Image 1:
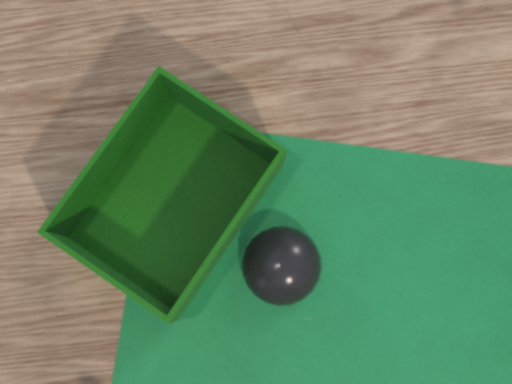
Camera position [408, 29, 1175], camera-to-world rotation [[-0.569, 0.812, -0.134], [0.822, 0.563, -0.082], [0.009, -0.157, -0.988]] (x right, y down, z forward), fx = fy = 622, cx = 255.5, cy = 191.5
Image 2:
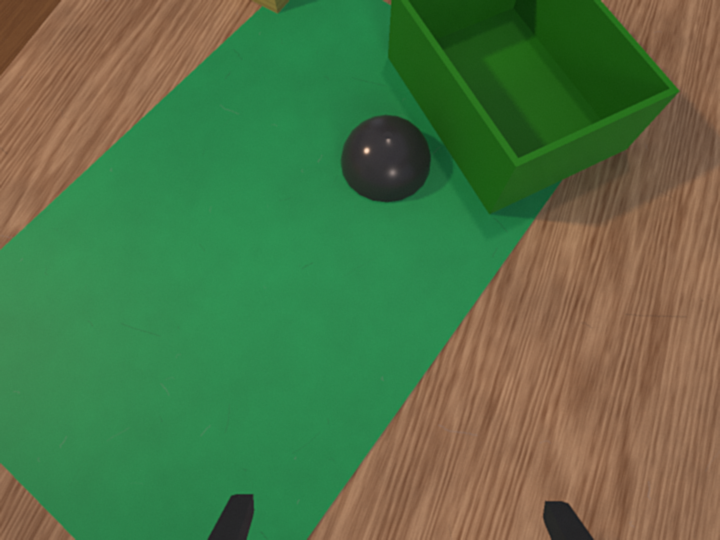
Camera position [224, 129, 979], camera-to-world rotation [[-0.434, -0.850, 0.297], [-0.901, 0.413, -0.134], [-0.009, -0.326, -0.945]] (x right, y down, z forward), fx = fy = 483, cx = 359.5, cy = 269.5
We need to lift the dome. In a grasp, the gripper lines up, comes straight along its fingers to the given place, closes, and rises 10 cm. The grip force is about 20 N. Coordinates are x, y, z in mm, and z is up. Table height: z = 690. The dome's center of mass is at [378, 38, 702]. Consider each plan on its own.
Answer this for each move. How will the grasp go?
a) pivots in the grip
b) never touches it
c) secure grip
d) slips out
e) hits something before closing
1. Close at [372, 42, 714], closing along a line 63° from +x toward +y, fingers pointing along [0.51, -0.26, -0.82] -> d
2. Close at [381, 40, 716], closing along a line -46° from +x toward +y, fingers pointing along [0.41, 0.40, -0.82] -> e
